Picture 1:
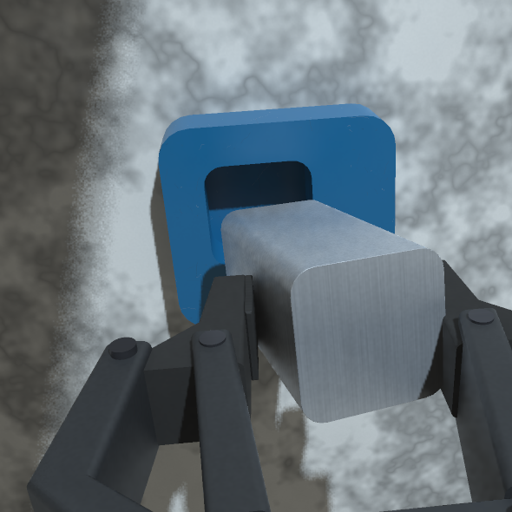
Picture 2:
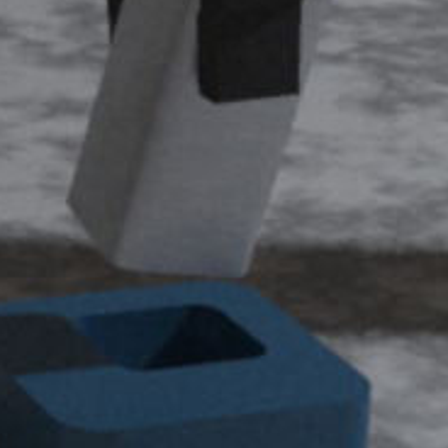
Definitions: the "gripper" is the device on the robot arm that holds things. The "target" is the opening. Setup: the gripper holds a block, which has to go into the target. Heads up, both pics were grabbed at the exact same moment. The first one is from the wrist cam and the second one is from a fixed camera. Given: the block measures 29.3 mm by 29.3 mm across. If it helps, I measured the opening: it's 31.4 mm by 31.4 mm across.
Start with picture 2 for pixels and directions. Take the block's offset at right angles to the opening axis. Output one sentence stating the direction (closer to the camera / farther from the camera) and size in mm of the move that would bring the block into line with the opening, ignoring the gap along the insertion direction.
Move it 4.4 mm farther from the camera.
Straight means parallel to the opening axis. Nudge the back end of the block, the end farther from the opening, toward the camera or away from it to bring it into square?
Away from it
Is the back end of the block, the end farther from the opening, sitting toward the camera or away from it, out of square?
Toward the camera
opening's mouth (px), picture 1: [261, 214]
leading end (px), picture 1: [279, 258]
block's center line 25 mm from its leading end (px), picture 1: [307, 281]
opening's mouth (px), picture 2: [169, 336]
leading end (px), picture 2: [156, 236]
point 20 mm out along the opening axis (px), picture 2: [173, 239]
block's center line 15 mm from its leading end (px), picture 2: [177, 166]
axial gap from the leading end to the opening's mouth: 22.0 mm
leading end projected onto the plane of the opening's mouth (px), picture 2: [152, 344]
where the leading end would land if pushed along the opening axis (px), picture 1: [271, 228]
